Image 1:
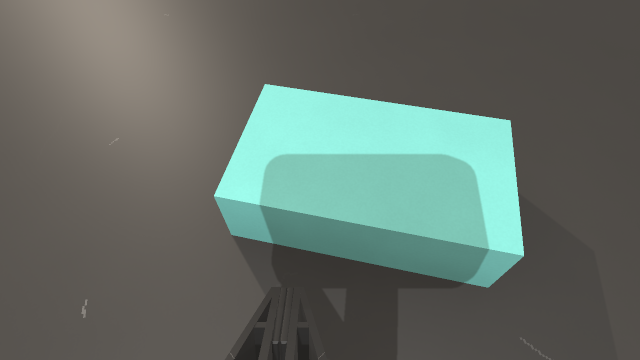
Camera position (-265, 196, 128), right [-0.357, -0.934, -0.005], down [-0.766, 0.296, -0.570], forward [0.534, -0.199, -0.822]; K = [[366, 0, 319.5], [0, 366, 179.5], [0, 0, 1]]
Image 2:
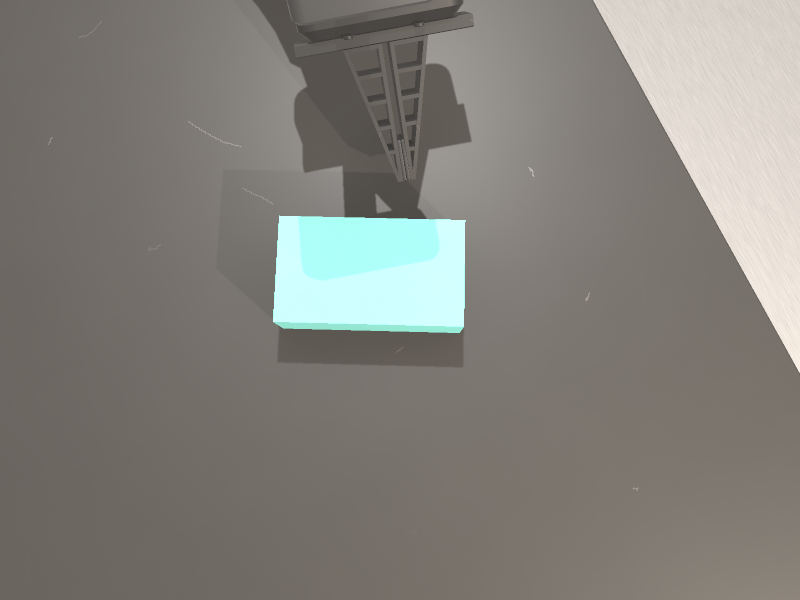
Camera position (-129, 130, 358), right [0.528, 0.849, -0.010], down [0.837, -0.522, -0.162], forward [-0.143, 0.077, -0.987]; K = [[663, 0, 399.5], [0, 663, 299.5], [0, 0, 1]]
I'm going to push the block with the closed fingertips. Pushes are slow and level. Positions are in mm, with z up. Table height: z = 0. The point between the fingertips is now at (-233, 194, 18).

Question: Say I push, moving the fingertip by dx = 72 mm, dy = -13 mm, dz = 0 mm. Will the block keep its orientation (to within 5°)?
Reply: No

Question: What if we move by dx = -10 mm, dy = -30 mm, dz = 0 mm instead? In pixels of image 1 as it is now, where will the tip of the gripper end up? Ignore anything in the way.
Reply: (393, 302)

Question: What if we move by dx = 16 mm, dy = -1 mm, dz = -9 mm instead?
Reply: (278, 269)
